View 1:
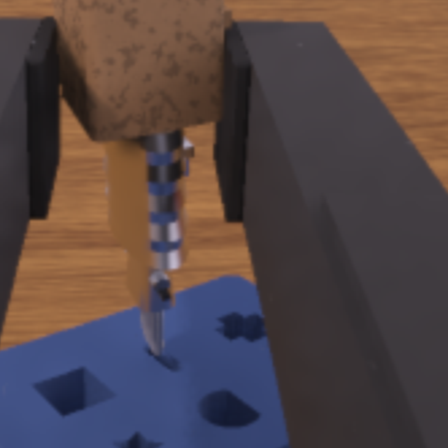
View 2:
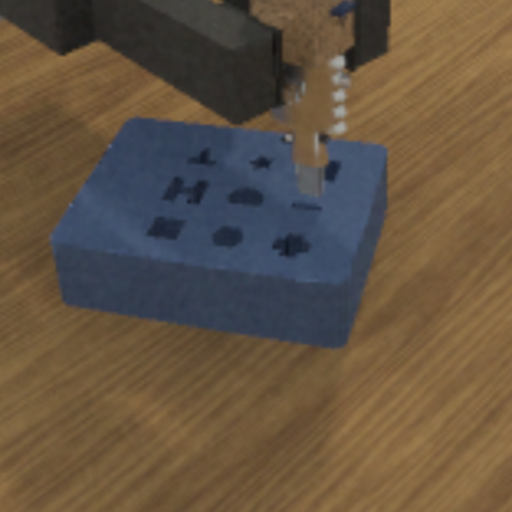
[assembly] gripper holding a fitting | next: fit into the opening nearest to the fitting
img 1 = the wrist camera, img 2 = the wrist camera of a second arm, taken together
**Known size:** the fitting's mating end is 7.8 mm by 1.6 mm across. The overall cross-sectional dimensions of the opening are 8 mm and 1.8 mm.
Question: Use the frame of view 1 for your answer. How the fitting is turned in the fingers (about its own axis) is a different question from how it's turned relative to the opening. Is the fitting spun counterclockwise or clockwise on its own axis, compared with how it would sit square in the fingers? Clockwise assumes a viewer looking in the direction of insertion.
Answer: Counterclockwise
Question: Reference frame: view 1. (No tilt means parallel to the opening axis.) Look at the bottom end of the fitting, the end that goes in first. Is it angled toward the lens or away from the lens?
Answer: away
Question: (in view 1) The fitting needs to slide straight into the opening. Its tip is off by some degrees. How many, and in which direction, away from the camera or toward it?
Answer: 5 degrees, away from the camera.
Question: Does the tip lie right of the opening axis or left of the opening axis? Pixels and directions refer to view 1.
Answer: Left
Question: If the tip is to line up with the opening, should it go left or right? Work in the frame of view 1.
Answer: Right
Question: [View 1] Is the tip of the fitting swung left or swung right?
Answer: It's swung right.
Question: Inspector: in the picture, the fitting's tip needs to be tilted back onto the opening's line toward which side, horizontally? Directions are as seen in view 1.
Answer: Left
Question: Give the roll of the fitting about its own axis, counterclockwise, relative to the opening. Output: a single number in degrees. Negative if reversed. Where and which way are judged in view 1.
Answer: -17
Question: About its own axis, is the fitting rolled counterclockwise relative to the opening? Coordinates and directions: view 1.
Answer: No
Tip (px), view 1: (152, 344)
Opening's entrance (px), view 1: (163, 357)
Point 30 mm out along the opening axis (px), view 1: (168, 182)
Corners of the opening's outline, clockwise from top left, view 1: (144, 348), (153, 344), (182, 367), (173, 370)
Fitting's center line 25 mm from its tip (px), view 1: (145, 205)
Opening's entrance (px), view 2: (307, 206)
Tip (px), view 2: (310, 193)
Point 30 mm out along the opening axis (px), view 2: (304, 108)
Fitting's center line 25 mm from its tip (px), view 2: (306, 106)
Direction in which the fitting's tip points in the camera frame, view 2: [0.08, 0.88, 0.48]
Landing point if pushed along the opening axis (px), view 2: (310, 202)
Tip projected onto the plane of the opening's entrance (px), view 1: (152, 359)
